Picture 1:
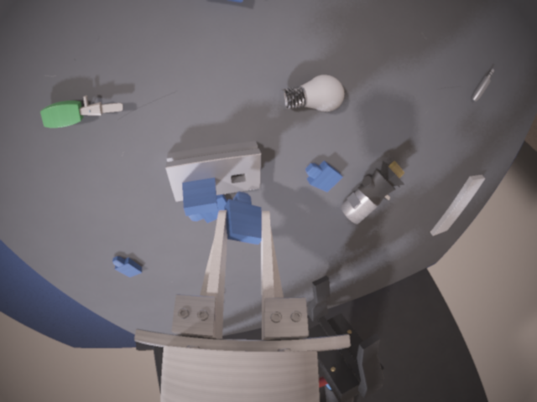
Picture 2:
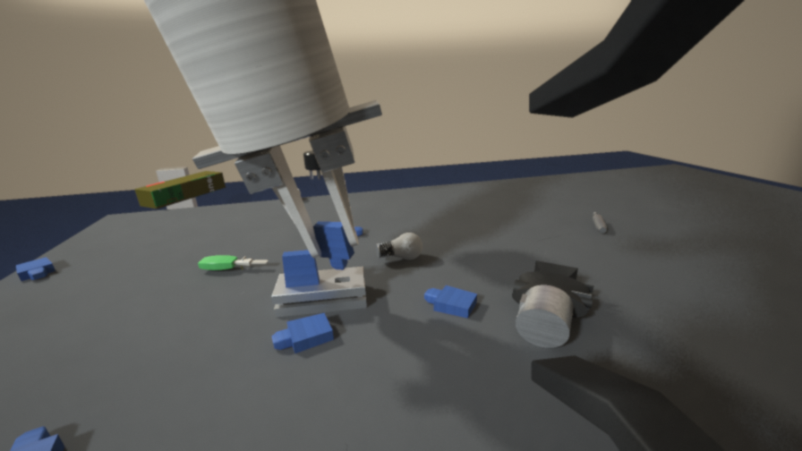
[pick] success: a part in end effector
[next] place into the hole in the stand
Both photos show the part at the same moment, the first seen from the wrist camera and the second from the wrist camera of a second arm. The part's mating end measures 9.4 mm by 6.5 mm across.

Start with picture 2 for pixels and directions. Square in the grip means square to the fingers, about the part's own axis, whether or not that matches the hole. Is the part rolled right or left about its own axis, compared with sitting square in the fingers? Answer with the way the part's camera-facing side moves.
left
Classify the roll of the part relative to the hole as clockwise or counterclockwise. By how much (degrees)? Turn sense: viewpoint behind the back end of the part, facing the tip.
27° clockwise
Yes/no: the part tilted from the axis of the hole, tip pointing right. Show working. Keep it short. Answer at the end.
Tip at (340, 267)
30 mm back along its center line: (329, 225)
If it were straight, that would be at (335, 222)
The difference has a component of 6.5 px left
At about 1.75 px/mm, that's 6.5 / 1.75 = 3.7 mm
Its back end leans asin(3.7 / 30) = 7° that way, so its tip points right
Answer: yes
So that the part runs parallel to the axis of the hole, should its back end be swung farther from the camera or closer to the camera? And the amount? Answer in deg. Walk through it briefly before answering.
If it were straight, the part would be seen about 63° from end-on
It's seen about 57° from end-on
Its back end leans 63 - 57 = 6° closer to the camera, so its tip points farther from the camera
Answer: 6° farther
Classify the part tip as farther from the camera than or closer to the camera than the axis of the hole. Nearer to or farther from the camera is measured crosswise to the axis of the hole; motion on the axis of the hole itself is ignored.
closer
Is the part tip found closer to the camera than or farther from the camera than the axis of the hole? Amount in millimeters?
3.7 mm closer
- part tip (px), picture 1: (241, 194)
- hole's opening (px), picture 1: (238, 178)
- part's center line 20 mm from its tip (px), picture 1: (244, 222)
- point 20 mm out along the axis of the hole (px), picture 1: (244, 200)
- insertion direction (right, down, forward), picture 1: [-0.24, -0.71, 0.66]
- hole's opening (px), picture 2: (342, 279)
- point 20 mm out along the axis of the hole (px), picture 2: (339, 251)
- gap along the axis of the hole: 10.6 mm
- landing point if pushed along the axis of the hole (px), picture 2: (342, 282)
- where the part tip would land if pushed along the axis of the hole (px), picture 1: (238, 183)
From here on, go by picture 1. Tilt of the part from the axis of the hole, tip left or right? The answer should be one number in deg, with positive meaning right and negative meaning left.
+8
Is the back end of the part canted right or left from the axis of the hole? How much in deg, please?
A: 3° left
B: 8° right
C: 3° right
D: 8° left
D
